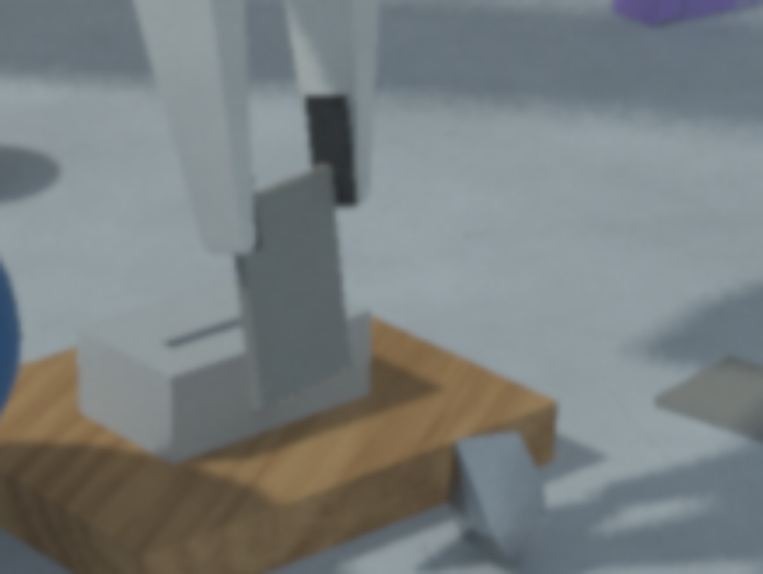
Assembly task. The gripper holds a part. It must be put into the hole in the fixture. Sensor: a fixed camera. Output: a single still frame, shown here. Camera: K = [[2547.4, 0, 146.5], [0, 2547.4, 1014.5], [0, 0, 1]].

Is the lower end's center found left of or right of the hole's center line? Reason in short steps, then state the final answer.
Lower end at [302, 388], hole at [225, 326]
Gap along the axis ≈ 2.4 mm
Pushed straight in, it lands at [302, 402]
Its miss has a component of 77.4 px right
Scale that way ≈ 6.08 px/mm
Offset = 77.4 / 6.08 = 12.7 mm
So: right

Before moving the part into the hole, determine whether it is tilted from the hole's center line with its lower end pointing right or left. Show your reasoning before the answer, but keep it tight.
Lower end at [302, 388]
30 mm back along its center line: [281, 196]
If it were straight, that would be at [305, 203]
The difference has a component of 24.1 px left
At about 6.55 px/mm, that's 24.1 / 6.55 = 3.7 mm
Its rear end leans asin(3.7 / 30) = 7° that way, so its lower end points right
So: right

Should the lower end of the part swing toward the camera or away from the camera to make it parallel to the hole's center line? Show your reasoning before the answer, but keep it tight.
If it were straight, the part would be seen about 66° from end-on
It's seen about 75° from end-on
Its rear end leans 75 - 66 = 9° away from the camera, so its lower end points toward the camera
So: away

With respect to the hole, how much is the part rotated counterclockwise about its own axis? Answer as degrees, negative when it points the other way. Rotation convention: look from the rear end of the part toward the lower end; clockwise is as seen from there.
+14

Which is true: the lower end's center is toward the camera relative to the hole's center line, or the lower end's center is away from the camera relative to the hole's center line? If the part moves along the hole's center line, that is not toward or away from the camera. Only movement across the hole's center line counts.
toward

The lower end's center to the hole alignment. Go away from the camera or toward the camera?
away

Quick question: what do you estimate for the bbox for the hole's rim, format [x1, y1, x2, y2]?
[160, 304, 289, 348]

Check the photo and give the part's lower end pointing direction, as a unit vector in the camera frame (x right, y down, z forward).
[0.14, 0.87, 0.48]
